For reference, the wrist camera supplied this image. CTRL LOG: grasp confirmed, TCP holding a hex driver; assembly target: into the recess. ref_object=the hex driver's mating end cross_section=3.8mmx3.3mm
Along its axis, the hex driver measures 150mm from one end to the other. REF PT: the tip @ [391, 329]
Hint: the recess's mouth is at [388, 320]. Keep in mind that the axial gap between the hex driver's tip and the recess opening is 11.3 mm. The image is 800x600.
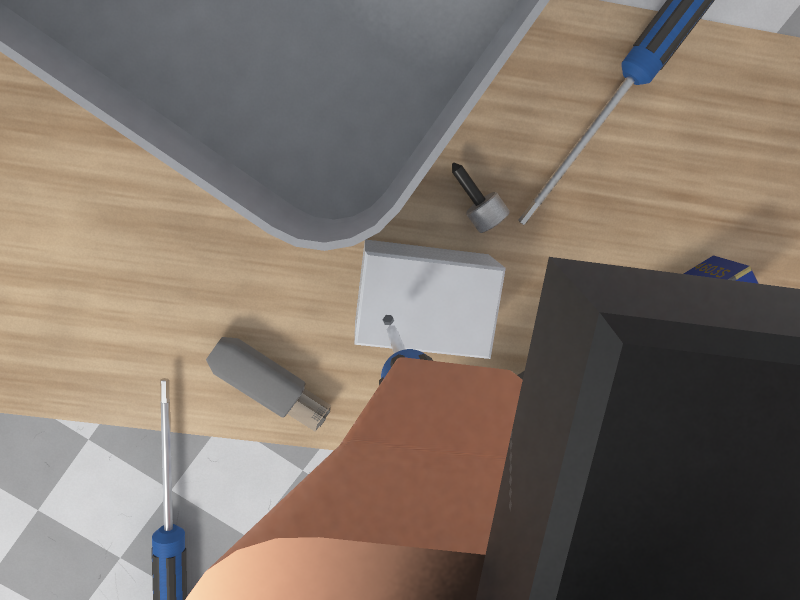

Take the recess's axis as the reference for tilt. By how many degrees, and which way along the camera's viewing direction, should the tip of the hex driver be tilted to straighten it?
6° toward the camera

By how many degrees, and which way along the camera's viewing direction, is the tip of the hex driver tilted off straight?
6° away from the camera

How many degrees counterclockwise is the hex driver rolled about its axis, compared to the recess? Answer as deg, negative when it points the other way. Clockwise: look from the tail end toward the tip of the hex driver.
0

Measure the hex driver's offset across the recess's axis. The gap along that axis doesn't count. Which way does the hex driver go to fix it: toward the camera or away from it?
Toward the camera, 1 mm.

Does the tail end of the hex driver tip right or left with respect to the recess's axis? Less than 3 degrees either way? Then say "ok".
ok

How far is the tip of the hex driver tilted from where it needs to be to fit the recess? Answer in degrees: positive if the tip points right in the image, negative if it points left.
-2°
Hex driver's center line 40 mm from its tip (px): [399, 350]
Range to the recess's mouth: 24.0 cm
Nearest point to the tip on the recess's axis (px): [389, 328]
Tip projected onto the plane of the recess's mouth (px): [390, 321]
